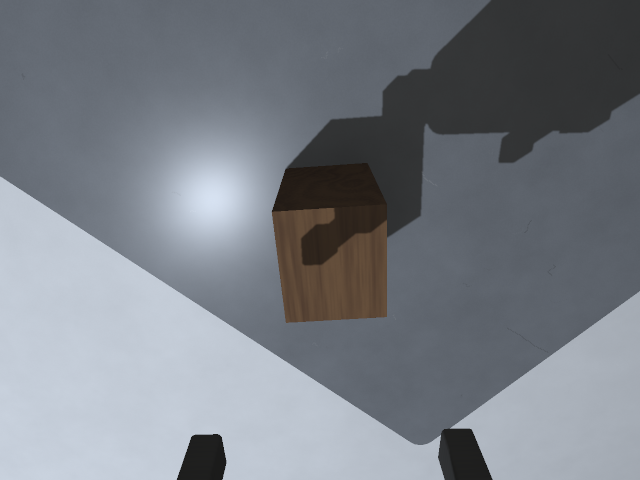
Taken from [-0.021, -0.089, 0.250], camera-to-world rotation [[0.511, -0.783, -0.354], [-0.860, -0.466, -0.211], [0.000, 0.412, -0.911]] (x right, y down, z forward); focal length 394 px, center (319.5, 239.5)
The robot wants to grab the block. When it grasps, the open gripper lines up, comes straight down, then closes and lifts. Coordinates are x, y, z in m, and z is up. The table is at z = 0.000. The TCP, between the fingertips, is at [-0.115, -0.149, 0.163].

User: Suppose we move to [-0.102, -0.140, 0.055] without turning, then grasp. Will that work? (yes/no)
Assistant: yes
